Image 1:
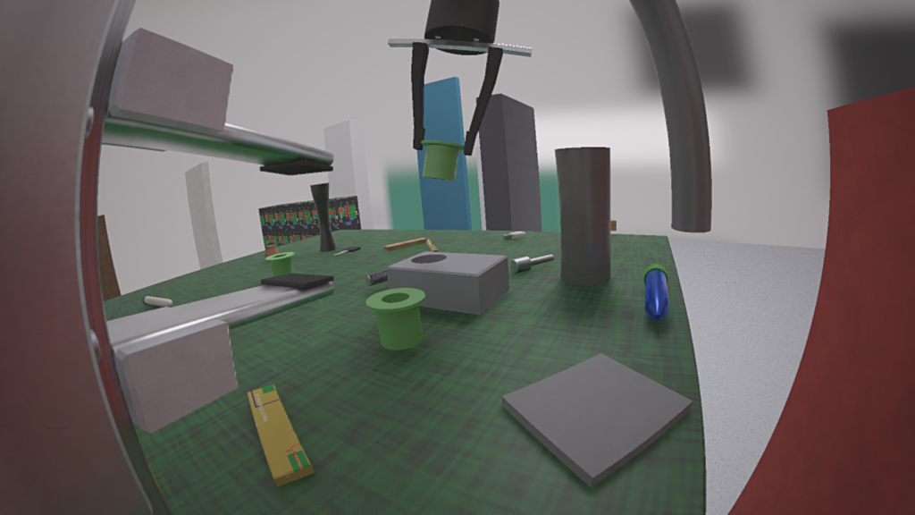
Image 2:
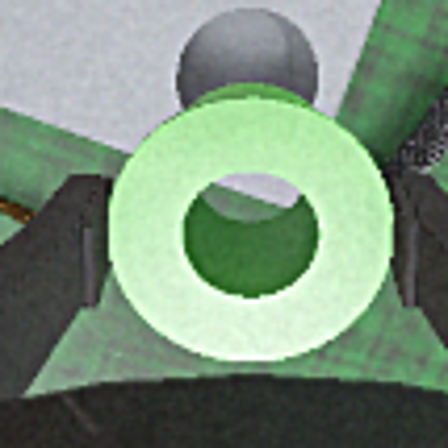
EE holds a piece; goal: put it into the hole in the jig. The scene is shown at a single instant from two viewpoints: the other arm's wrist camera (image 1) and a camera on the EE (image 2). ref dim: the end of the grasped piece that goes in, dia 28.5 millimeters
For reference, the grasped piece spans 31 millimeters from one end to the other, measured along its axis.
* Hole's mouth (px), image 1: (428, 258)
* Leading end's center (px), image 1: (438, 178)
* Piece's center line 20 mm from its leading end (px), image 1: (441, 156)
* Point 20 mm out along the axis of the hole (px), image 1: (426, 236)
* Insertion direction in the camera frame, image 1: [0.08, 0.97, 0.24]
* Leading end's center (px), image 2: (250, 168)
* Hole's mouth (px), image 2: (248, 79)
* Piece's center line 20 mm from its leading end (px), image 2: (250, 209)
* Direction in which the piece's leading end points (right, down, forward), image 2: [0.00, -0.16, 0.99]
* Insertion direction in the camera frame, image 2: [-0.21, -0.07, 0.98]
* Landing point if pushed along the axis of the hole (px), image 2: (185, 104)
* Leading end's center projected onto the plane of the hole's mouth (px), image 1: (445, 256)

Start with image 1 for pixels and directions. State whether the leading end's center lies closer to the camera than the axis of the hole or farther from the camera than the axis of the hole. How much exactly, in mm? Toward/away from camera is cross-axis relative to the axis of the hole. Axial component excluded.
1.9 mm farther

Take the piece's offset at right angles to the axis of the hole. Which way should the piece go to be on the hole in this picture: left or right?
left

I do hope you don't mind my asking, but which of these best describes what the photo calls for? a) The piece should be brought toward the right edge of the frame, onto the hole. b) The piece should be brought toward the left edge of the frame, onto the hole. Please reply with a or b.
b

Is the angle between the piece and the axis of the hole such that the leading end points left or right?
Left

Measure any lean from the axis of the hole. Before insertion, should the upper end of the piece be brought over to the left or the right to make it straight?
left

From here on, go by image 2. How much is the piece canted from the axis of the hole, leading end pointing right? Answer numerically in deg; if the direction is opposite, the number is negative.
12

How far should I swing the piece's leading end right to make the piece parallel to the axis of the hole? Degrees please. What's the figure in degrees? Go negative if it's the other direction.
-12

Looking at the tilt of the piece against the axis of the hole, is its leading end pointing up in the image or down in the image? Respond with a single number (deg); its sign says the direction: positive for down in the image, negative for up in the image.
-5

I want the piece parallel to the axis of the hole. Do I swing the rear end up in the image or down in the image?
Up
